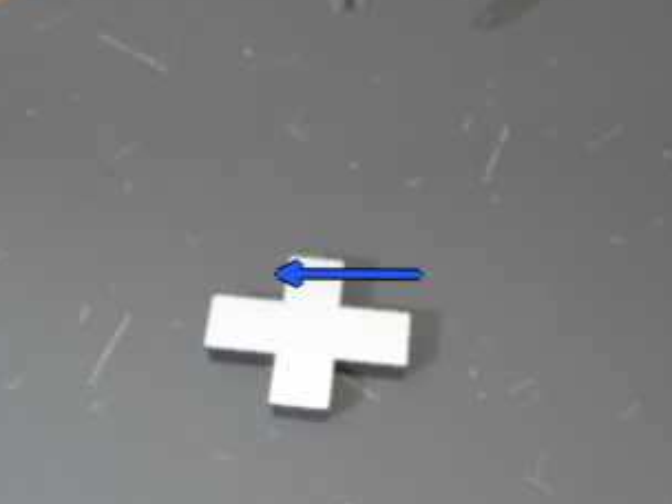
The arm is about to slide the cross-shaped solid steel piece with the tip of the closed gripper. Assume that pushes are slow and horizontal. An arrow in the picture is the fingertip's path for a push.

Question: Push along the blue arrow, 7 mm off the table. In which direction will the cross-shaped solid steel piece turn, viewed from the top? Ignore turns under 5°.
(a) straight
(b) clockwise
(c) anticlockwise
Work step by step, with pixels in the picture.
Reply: The push goes from (418, 274) to (280, 273).
In the picture, it goes mostly left.
The center of mass is at (308, 338).
The push's line passes above the center of mass.
Pushing left, above the center of mass, turns it counterclockwise.
Answer: c
